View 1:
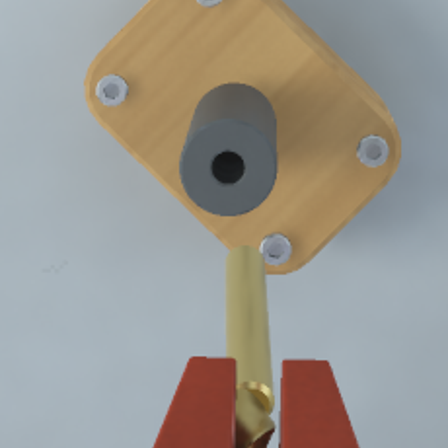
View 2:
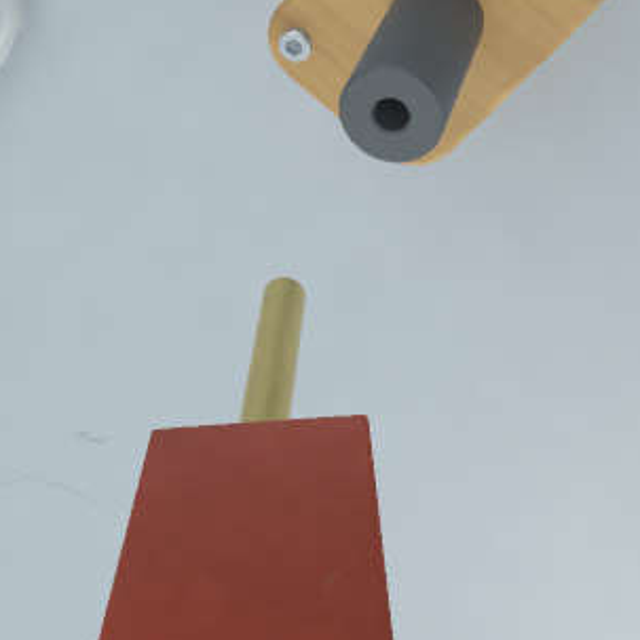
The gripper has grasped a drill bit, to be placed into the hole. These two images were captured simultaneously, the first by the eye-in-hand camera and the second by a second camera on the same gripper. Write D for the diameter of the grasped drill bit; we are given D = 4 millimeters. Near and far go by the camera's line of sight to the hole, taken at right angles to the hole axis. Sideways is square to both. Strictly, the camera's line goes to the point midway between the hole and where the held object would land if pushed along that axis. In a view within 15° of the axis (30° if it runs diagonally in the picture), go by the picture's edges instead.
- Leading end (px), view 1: [244, 261]
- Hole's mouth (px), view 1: [228, 168]
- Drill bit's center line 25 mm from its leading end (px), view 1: [250, 409]
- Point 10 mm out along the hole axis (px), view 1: [225, 186]
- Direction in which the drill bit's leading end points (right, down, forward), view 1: [-0.03, -0.23, 0.97]
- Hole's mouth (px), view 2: [390, 115]
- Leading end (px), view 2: [284, 294]
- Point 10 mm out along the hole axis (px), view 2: [372, 154]
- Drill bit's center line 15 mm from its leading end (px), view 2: [269, 388]
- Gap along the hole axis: 43.5 mm
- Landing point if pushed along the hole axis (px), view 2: [385, 92]
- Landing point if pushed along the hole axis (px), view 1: [251, 166]

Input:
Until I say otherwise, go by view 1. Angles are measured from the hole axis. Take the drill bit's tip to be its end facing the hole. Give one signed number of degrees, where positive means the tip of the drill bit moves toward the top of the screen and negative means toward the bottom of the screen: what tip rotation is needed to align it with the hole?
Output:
-12

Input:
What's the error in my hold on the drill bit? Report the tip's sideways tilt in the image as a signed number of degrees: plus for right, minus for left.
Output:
-2°

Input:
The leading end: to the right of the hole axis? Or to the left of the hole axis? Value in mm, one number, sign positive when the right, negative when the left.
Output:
3.0

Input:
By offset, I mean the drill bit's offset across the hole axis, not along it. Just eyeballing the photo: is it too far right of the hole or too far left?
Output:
It's too far right.

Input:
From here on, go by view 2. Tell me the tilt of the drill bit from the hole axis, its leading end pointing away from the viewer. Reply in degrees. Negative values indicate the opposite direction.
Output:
8

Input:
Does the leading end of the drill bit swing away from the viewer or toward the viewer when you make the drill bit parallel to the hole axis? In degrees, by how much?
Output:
Toward, 8°

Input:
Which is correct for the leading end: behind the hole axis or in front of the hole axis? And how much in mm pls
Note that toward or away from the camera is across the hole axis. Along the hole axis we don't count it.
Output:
In front, 2.5 mm

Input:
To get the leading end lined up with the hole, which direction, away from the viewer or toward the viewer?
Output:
Away
